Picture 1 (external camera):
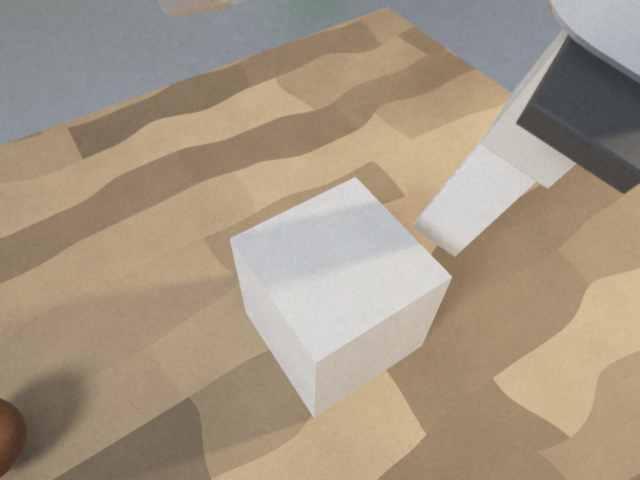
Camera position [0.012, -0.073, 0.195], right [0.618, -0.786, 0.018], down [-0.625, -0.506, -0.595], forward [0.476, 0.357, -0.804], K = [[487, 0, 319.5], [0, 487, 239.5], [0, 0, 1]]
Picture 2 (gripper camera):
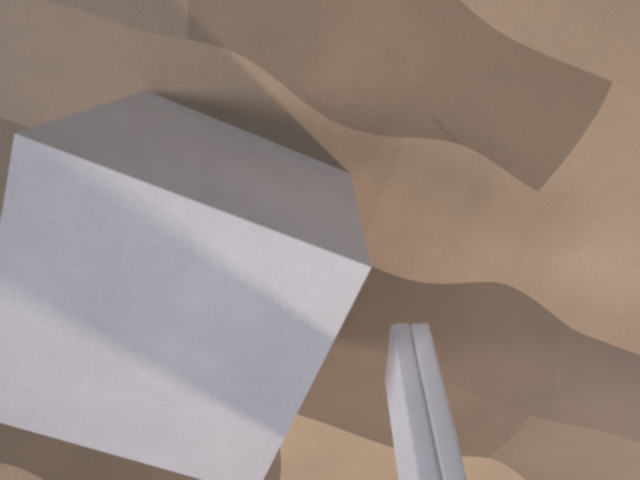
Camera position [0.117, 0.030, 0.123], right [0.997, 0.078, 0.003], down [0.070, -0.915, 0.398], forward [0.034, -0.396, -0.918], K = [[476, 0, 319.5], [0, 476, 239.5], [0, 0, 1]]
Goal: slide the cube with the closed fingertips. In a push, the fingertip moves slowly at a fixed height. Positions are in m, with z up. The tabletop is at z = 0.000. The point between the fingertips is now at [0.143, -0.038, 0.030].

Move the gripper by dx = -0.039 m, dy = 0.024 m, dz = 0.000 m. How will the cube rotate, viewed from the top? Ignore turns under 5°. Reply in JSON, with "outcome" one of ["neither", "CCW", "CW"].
{"outcome": "CCW"}

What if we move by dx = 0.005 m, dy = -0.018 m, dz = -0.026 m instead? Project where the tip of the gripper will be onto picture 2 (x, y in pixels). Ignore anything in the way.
[397, 350]

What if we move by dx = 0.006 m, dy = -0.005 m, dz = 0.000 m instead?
[425, 370]

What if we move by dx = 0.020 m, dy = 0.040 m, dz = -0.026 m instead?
[490, 166]

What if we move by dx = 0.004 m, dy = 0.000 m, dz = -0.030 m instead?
[401, 291]
